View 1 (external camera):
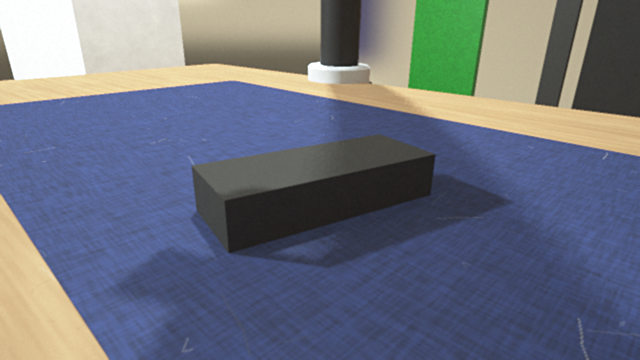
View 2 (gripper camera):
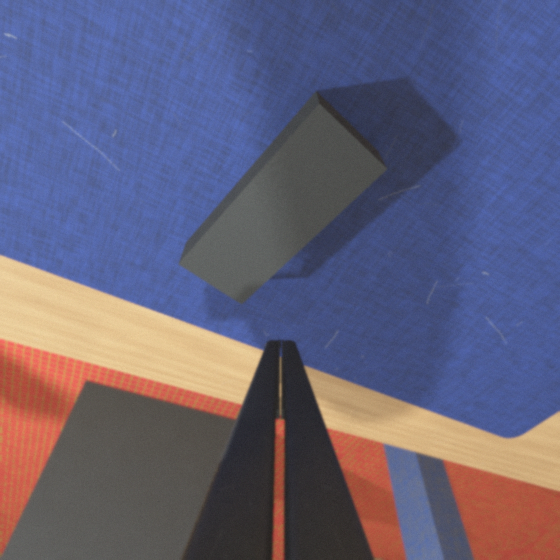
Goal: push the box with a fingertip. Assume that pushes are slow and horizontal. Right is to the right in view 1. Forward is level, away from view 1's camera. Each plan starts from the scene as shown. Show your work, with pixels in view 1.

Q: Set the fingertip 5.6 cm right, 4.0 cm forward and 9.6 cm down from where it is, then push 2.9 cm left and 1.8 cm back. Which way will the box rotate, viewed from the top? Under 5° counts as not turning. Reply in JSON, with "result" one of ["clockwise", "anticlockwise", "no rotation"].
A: Center of mass: [319, 181]
Path: [427, 167] to [380, 178]
The line of the push goes through the center of mass.
That leaves almost no lever to turn it.
Answer: {"result": "no rotation"}

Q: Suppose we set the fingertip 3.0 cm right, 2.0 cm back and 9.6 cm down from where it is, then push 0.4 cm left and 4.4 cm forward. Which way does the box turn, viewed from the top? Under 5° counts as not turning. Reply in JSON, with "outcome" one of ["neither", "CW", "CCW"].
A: Center of mass: [319, 181]
Path: [401, 216] to [378, 177]
Looking along the push, its line passes 3.2 cm right of the center of mass.
Pushing on the right turns it counterclockwise.
Answer: {"outcome": "CCW"}

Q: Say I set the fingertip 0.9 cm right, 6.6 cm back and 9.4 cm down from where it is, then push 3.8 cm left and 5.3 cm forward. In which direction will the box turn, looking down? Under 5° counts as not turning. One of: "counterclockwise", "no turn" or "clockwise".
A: Center of mass: [319, 181]
Path: [361, 278] to [261, 203]
Looking along the push, its line passes 2.9 cm left of the center of mass.
Pushing on the left turns it clockwise.
Answer: clockwise

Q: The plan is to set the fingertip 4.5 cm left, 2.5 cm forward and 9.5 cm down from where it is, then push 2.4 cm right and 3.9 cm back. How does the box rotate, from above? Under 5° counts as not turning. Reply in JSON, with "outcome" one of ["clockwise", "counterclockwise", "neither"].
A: Center of mass: [319, 181]
Path: [239, 172] to [279, 205]
Looking along the push, its line passes 2.3 cm right of the center of mass.
Pushing on the right turns it counterclockwise.
Answer: {"outcome": "counterclockwise"}

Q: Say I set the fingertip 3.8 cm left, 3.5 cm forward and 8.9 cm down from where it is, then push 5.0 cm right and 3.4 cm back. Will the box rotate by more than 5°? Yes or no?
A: Center of mass: [319, 181]
Path: [255, 155] to [353, 180]
Looking along the push, its line passes 0.8 cm left of the center of mass.
Pushing on the left turns it clockwise.
Answer: Yes

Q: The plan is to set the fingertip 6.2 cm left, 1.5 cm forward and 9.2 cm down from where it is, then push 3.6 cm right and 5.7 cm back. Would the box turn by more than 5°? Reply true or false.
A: Center of mass: [319, 181]
Path: [200, 173] to [256, 231]
Looking along the push, its line passes 4.3 cm right of the center of mass.
Pushing on the right turns it counterclockwise.
Answer: true
